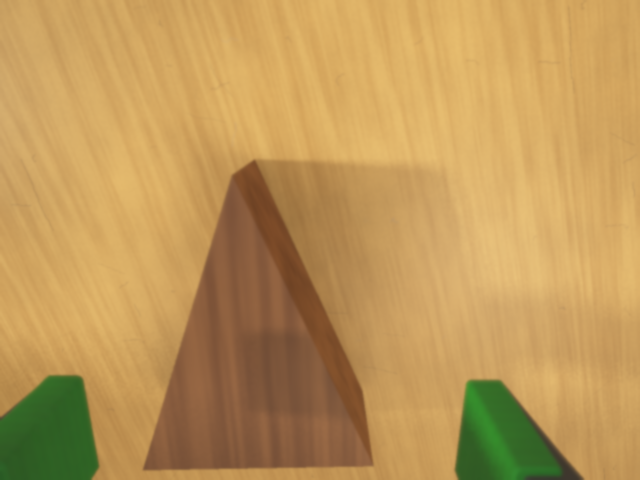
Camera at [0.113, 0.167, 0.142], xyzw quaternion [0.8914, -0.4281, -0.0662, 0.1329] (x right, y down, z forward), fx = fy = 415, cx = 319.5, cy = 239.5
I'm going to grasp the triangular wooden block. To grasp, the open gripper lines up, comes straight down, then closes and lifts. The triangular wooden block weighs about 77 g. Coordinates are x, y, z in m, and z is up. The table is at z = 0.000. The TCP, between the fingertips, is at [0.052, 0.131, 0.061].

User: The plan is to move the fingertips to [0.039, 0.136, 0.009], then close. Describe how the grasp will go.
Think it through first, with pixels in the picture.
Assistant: Open fingertips: [140, 333] and [378, 336]
Their height above the table: 0.009 m
Way in: clear.
The fingers overlap it by 0.029 m from their tips.
Width at the pads: 0.058 m
Once gripped, the pads press on it about 20° from head-on.
Weight: about 77 g
Center of mass: [259, 350], 0.001 m horizontally from the middle of where it's gripped
The pads can hold that.
Answer: It's held firmly, and lifts cleanly.
